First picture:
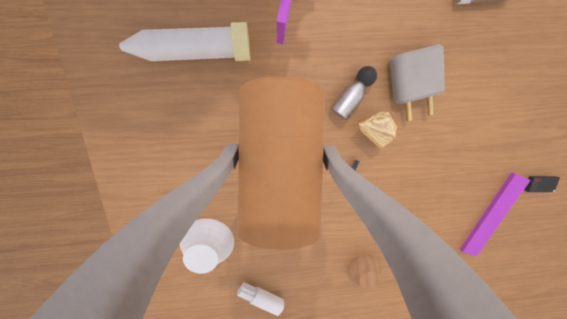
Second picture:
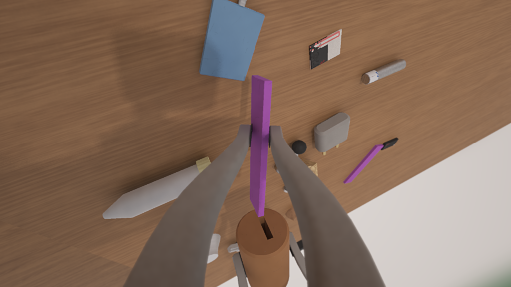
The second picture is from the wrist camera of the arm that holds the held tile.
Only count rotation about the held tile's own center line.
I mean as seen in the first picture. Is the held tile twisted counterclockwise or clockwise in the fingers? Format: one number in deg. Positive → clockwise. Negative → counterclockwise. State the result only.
23
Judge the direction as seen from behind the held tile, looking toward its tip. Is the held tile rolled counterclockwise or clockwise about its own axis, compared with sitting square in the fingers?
Counterclockwise
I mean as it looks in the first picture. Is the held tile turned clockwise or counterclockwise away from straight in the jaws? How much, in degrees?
Clockwise, 23°
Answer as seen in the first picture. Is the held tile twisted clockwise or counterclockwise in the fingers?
Clockwise
